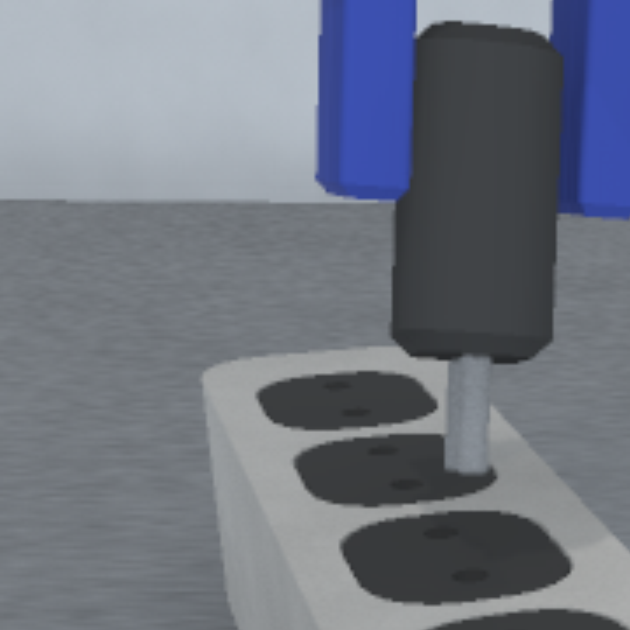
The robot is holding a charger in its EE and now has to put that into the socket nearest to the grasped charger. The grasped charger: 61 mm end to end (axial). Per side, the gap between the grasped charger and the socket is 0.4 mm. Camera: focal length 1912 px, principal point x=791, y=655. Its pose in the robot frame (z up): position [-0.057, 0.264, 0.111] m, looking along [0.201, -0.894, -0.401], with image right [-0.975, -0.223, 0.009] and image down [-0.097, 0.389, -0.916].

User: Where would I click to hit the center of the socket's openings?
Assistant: x=455, y=553
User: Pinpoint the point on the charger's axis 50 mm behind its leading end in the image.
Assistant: x=477, y=126
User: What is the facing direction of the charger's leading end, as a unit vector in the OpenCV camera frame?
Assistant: [-0.05, 0.99, 0.10]
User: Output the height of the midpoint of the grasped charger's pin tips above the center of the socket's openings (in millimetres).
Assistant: 10.5 mm
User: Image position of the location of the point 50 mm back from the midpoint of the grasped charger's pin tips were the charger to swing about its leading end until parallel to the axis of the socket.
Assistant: x=443, y=124
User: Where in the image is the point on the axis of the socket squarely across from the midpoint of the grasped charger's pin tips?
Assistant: x=450, y=485
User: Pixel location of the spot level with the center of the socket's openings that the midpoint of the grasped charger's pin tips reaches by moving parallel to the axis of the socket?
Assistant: x=469, y=539
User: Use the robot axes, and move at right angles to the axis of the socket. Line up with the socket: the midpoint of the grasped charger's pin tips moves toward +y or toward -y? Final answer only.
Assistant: +y
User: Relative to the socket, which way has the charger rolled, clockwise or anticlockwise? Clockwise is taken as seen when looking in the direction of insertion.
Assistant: Clockwise
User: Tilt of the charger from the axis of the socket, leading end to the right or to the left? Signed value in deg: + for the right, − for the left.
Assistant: -6
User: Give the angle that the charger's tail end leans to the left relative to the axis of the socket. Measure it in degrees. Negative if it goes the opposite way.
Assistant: -6
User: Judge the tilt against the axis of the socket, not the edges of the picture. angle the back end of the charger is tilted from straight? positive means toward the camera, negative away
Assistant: -17°
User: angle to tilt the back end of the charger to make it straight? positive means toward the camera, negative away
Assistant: +17°
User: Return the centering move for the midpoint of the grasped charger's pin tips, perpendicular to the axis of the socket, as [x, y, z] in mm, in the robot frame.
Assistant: [-0.2, 6.1, 0.0]
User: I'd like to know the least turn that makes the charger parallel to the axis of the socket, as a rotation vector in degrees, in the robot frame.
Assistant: [-18, -1, 0]
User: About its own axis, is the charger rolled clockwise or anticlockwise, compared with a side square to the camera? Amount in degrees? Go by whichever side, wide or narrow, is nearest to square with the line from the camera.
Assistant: Anticlockwise, 6°
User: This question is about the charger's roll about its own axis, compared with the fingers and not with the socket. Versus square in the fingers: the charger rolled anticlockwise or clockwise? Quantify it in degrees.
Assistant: Clockwise, 9°
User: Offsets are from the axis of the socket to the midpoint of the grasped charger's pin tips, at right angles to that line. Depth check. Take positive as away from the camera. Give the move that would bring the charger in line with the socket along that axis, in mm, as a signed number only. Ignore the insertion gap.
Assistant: -5.7
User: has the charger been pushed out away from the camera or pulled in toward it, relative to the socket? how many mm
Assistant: pushed out away from the camera, 5.7 mm
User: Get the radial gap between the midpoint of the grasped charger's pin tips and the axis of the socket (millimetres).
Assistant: 6.1 mm
